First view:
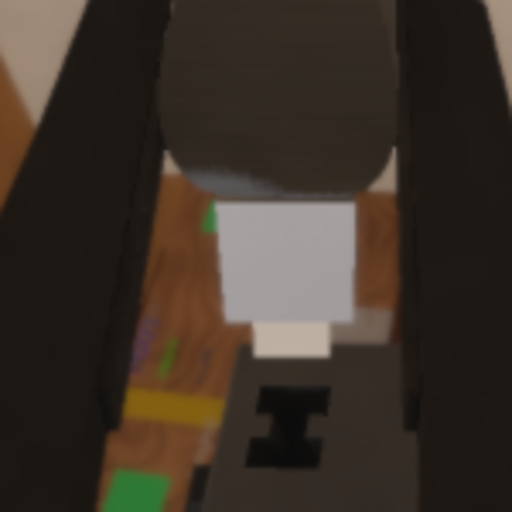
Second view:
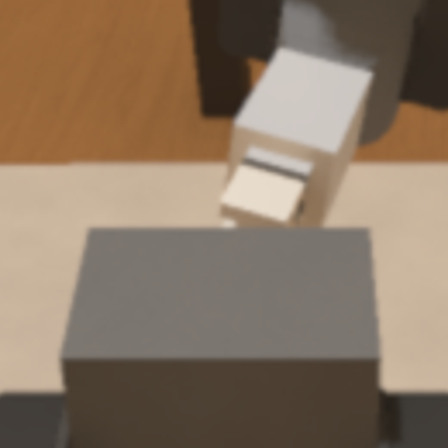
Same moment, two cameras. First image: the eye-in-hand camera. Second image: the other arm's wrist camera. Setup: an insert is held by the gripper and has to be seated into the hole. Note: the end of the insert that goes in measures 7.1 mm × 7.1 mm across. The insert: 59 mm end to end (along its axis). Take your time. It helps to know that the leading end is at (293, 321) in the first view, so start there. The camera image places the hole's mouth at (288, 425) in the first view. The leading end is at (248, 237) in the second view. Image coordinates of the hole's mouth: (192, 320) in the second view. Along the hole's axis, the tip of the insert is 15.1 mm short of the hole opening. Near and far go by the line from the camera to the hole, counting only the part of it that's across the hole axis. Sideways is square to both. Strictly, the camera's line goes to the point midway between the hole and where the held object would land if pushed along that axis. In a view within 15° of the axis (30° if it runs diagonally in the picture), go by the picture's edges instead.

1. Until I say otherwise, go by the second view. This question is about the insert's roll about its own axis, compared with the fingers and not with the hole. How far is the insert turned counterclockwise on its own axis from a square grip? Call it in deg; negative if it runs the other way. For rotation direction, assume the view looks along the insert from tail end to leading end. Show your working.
Across its leading end, its midline runs from (216, 227) to (281, 247)
Square in the fingers, that would run from (216, 227) to (281, 247)
So it's rolled about 0°
So: 0

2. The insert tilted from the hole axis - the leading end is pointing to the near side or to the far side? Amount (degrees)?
Near side, 1 degree

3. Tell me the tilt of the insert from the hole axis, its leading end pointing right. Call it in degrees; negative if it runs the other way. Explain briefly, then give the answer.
Leading end at (248, 237)
50 mm back along its center line: (358, 21)
If it were straight, that would be at (259, 3)
The difference has a component of 98.8 px right
At about 7.21 px/mm, that's 98.8 / 7.21 = 13.7 mm
Its tail end leans asin(13.7 / 50) = 16° that way, so its leading end points left
So: -16

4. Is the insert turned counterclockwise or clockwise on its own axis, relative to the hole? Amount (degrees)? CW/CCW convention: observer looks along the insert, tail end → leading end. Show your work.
Across its leading end, its midline runs from (216, 227) to (281, 247)
Matched to the hole, that would run from (216, 231) to (282, 243)
So it's rolled about 8° counterclockwise
So: Counterclockwise, 8 degrees

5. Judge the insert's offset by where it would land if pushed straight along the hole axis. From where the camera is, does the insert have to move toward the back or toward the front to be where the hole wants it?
front

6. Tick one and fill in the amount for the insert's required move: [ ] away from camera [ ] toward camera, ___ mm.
Toward camera, 2.5 mm

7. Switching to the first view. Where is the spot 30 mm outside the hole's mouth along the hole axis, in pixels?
(193, 265)

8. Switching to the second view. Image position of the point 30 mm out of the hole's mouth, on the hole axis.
(211, 131)

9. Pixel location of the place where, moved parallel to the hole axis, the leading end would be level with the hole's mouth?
(244, 343)

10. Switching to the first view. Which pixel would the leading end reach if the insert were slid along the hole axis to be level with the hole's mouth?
(334, 397)
